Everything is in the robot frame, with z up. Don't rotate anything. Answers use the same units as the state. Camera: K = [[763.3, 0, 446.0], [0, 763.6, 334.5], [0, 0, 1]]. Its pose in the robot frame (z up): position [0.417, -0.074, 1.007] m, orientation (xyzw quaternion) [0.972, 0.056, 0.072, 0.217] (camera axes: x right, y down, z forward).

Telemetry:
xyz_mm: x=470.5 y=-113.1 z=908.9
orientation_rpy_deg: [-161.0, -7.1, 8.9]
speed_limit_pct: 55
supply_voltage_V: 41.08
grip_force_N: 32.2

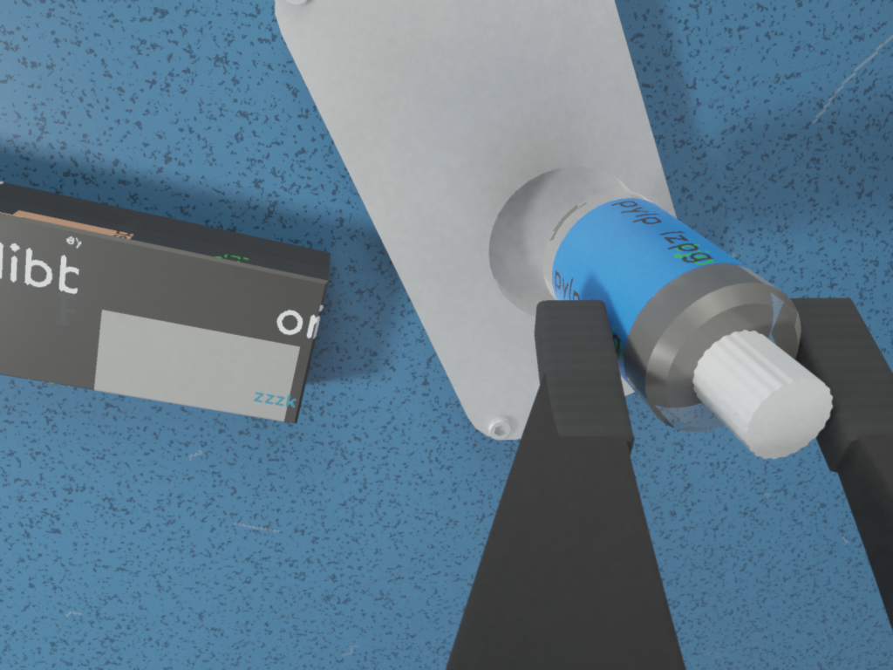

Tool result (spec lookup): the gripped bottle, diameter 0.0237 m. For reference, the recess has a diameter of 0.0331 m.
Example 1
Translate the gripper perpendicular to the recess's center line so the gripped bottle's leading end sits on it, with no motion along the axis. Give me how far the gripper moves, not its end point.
x=0.3 y=-5.9 z=0.0
